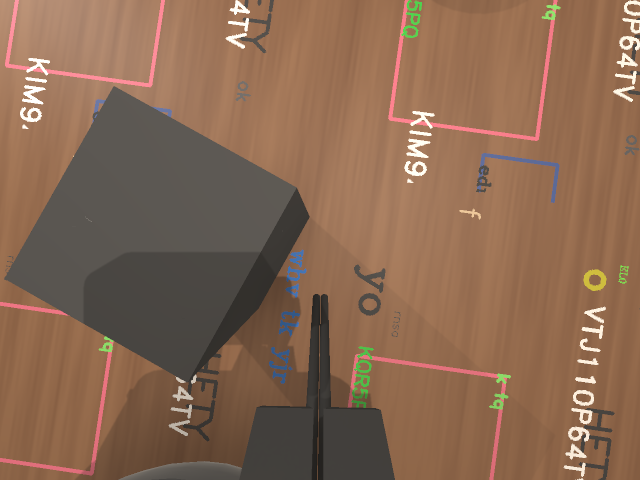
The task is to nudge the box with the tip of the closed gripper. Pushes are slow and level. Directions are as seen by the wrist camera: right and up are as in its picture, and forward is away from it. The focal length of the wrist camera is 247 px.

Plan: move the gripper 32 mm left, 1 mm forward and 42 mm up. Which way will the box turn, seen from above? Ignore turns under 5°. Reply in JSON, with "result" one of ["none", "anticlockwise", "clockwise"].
{"result": "anticlockwise"}

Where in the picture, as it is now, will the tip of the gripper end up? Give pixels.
(246, 207)

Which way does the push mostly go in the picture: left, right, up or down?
up

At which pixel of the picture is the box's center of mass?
(212, 236)

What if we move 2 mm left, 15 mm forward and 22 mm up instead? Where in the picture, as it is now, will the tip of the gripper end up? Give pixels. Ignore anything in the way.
(316, 252)

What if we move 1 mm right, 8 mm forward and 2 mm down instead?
(321, 305)

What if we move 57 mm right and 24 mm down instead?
(454, 361)

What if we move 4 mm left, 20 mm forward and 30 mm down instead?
(312, 353)

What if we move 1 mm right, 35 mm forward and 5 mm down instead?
(322, 298)

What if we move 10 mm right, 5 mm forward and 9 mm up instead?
(342, 282)

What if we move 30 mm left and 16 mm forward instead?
(260, 297)
